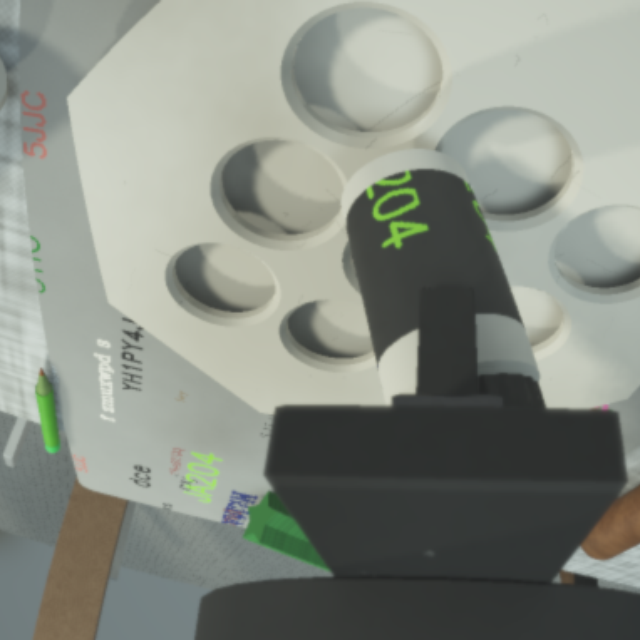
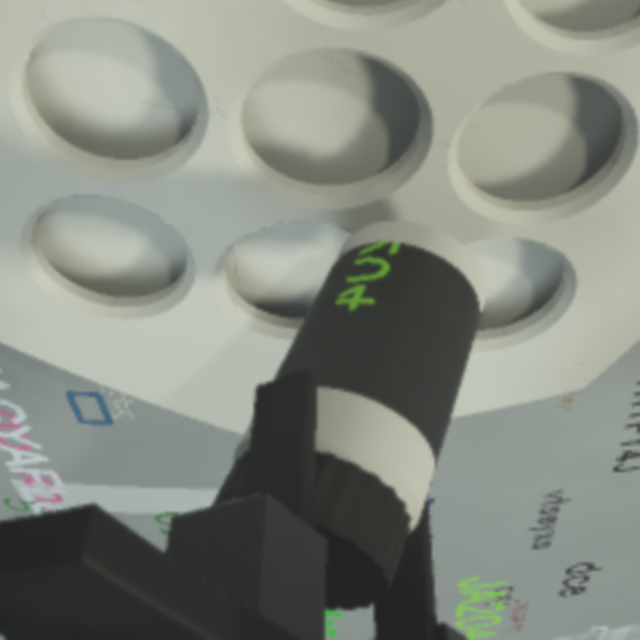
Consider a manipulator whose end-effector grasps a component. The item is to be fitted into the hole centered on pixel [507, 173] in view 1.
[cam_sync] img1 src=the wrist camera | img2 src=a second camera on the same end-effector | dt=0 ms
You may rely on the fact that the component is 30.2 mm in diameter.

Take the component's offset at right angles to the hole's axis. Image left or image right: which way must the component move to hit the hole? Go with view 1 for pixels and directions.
Image right

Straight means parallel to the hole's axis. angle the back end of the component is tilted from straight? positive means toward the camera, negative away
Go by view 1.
-13.8°

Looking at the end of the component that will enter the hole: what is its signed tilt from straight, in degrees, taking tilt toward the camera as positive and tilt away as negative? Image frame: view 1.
13.8°

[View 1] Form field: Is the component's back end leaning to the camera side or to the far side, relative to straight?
The back end leans 13.8° to the far side.

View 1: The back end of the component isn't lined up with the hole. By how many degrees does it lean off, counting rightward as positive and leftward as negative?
+14.2°

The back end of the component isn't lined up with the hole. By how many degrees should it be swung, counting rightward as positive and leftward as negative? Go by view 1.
-14.2°

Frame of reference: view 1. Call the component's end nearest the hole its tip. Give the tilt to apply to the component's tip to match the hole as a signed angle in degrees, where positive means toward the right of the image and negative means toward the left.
+14.2°
